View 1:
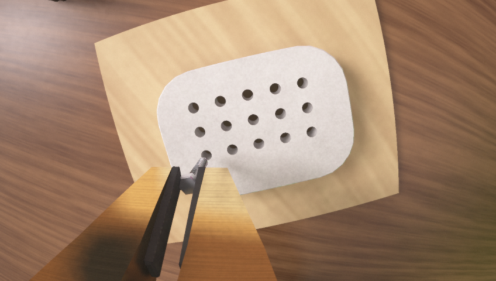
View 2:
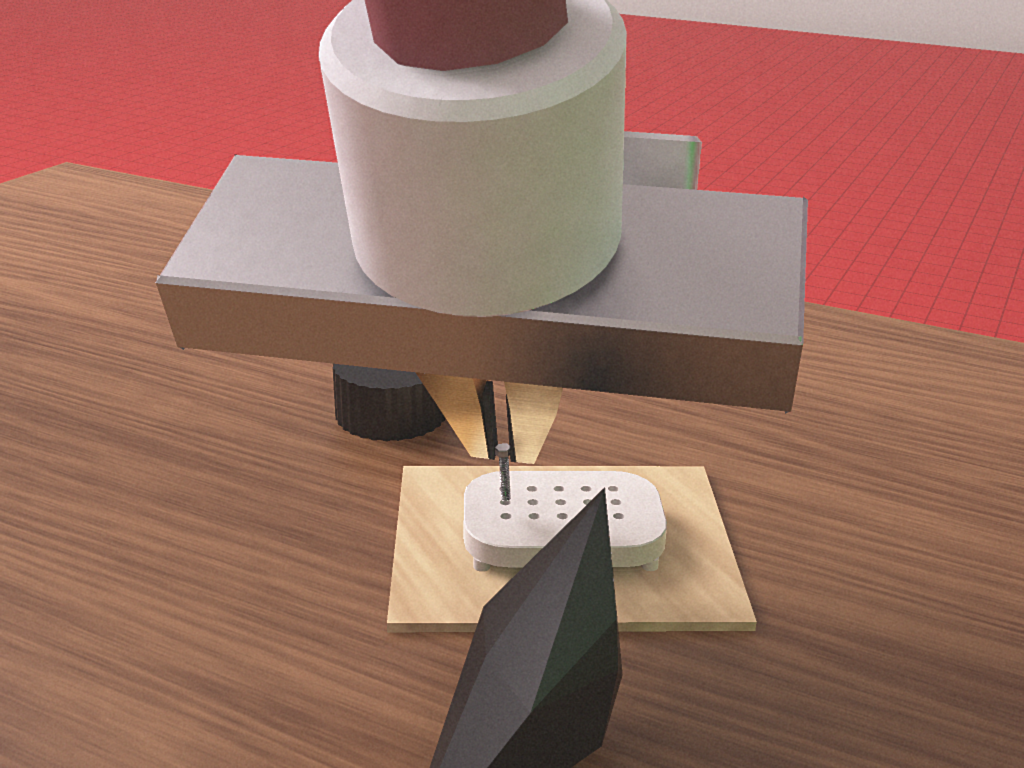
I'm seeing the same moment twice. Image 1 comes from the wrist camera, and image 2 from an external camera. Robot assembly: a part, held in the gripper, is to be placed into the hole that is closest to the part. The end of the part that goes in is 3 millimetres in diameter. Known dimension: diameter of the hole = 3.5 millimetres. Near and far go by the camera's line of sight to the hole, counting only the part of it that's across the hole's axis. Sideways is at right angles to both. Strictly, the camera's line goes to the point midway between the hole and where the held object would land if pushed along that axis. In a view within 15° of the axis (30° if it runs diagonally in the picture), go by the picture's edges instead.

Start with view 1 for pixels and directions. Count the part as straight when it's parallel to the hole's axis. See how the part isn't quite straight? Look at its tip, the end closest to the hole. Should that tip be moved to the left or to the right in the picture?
Left
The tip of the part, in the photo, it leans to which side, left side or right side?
right
